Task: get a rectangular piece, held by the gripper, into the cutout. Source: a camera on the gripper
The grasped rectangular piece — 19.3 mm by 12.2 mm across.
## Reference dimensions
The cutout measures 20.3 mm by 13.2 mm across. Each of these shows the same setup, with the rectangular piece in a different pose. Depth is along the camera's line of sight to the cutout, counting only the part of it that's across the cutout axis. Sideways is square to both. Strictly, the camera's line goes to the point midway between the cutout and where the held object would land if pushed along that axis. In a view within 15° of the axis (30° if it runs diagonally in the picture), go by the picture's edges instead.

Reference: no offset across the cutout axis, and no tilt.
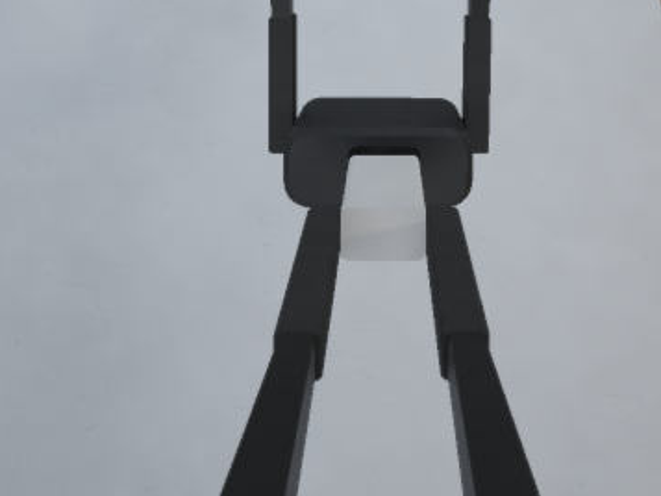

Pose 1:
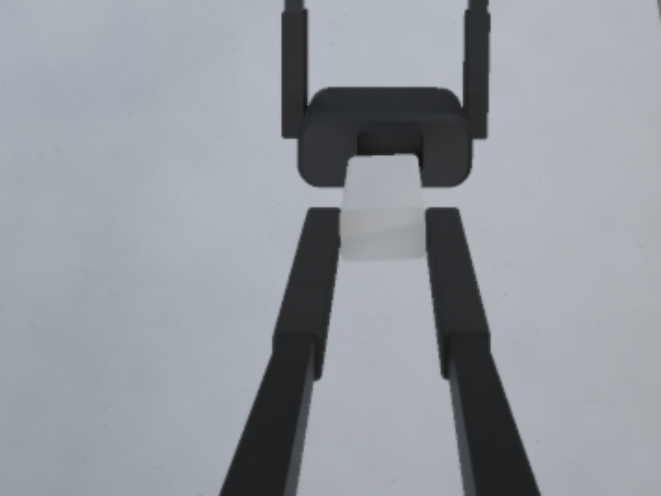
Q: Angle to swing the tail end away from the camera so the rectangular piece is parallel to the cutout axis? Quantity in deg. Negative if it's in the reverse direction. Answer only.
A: 0.0
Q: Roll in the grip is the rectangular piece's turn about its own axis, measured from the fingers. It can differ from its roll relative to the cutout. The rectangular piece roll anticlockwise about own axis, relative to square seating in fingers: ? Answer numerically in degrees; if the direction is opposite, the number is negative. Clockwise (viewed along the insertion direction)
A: 2.6
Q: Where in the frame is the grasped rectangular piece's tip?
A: [383, 177]
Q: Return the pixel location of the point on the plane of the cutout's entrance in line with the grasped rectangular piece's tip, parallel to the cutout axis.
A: [384, 152]

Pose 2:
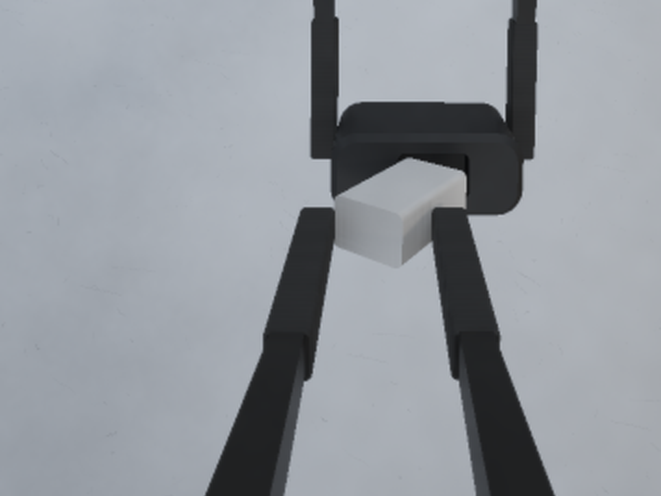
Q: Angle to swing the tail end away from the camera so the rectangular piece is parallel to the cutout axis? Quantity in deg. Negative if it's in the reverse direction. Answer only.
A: 9.4
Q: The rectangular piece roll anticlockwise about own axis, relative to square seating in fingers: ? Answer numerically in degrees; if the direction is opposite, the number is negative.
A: -0.6
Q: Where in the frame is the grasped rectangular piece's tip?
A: [433, 186]
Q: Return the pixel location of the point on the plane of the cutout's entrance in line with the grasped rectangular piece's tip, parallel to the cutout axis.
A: [432, 177]

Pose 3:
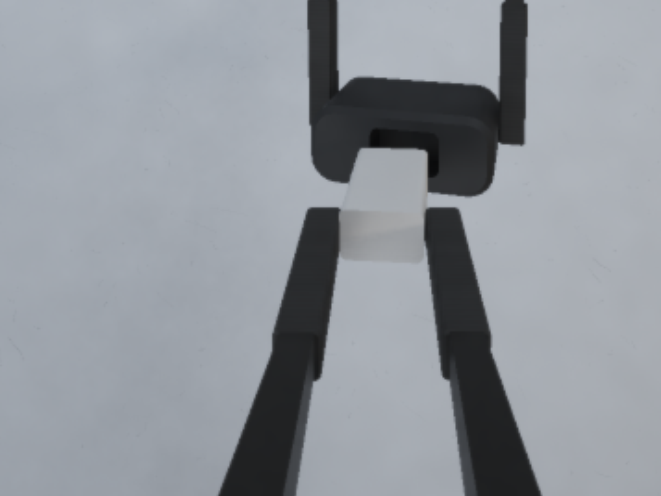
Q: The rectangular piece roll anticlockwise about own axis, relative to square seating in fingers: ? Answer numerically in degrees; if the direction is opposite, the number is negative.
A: 0.8
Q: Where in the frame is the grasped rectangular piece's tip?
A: [393, 169]
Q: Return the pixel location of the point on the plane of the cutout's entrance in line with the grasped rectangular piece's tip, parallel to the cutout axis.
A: [398, 158]

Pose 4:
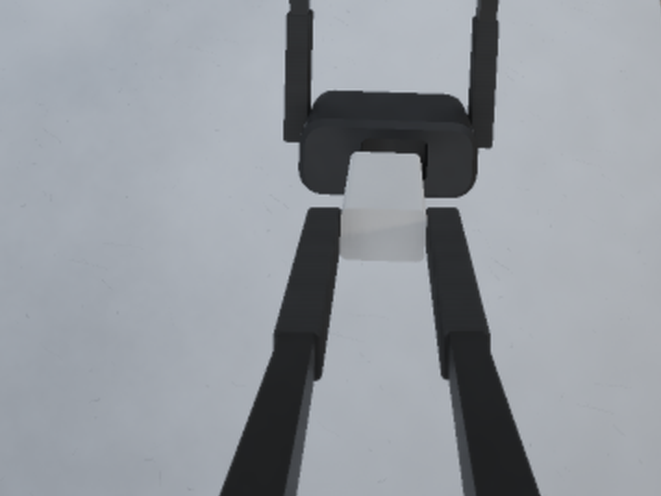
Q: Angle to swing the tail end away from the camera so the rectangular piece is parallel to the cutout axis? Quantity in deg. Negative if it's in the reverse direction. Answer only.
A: -1.3
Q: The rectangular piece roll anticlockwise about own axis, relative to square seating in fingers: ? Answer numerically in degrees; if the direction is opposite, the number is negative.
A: -1.7
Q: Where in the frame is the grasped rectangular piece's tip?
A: [384, 174]
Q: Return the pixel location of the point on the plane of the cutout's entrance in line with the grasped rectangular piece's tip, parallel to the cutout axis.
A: [385, 153]

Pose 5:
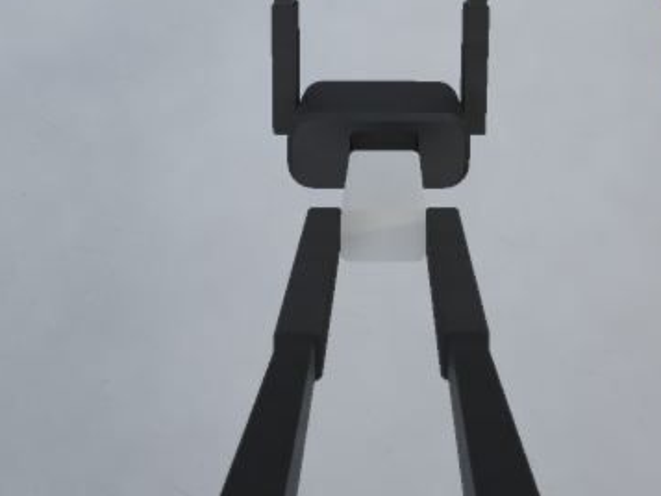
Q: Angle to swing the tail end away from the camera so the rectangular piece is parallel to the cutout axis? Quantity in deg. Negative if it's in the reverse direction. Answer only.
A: 0.0
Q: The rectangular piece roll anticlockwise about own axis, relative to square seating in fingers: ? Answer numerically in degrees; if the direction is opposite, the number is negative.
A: 0.0
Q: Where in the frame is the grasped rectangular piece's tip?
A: [384, 172]
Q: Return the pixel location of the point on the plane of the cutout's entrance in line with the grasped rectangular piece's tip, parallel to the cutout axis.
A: [384, 153]

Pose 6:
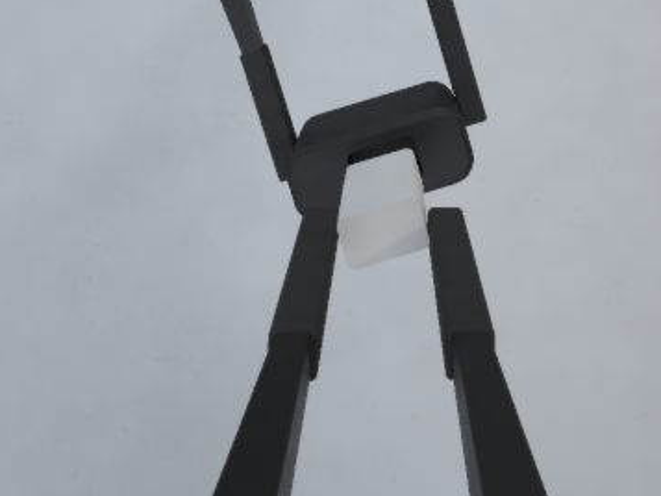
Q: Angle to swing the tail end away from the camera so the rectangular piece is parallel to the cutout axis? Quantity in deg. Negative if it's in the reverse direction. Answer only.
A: 0.2
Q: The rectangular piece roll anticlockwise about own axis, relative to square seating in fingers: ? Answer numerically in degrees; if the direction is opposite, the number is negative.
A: 17.1
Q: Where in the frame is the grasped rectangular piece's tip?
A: [384, 177]
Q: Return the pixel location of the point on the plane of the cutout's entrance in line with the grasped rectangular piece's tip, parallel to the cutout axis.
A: [384, 165]

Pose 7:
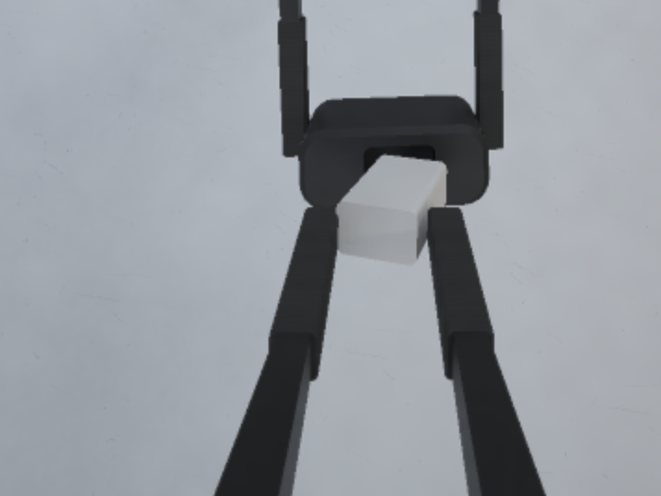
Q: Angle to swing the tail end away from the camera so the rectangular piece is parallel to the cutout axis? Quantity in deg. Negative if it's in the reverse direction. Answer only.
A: 2.5
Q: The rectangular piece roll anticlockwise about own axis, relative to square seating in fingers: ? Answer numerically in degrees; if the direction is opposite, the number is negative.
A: -0.1
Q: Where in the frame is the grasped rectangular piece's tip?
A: [412, 180]
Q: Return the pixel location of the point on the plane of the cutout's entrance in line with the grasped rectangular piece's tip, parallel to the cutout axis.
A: [411, 172]
